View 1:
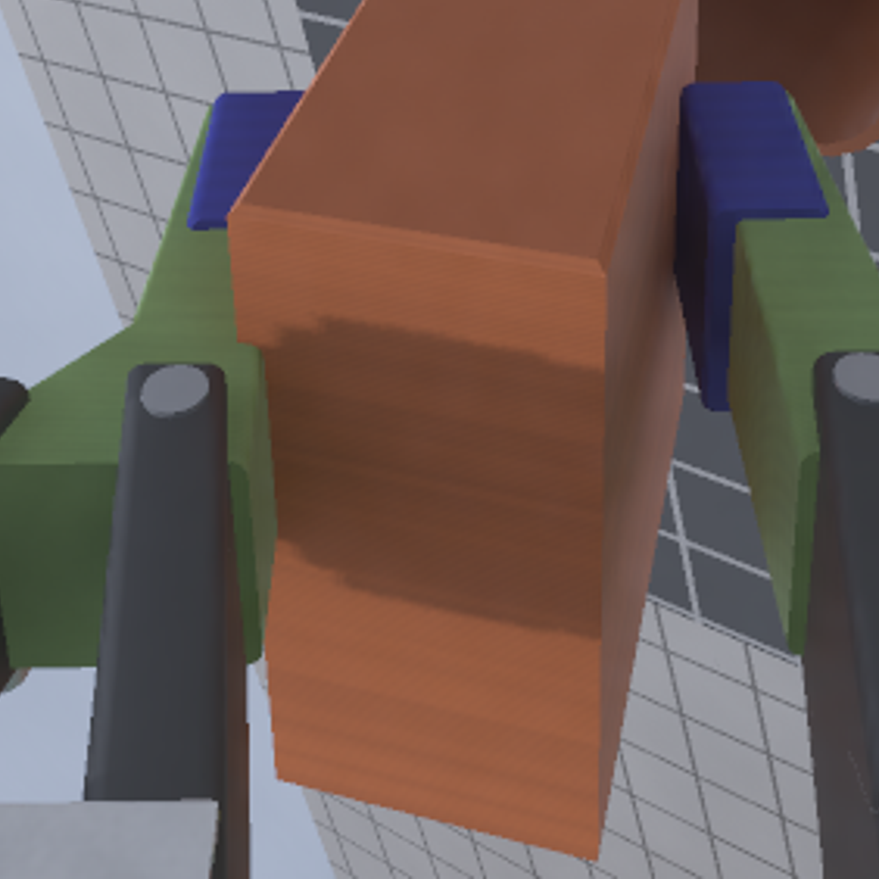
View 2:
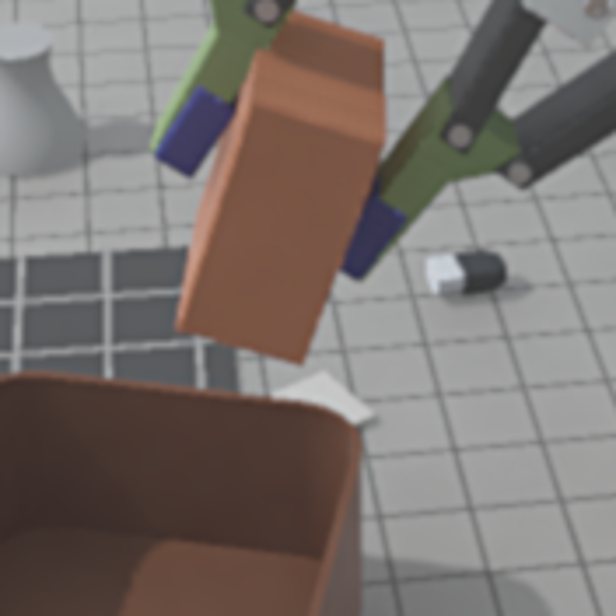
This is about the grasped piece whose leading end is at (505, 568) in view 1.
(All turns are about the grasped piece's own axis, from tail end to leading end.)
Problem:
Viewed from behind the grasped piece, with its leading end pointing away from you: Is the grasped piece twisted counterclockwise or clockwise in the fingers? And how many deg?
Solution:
16° clockwise
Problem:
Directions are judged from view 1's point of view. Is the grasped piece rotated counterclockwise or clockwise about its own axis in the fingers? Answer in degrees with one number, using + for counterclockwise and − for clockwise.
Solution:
-16
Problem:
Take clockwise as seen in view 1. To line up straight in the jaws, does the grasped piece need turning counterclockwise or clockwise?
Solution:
counterclockwise
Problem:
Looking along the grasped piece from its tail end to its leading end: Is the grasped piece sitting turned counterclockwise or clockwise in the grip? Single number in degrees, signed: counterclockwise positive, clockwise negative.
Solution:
-16
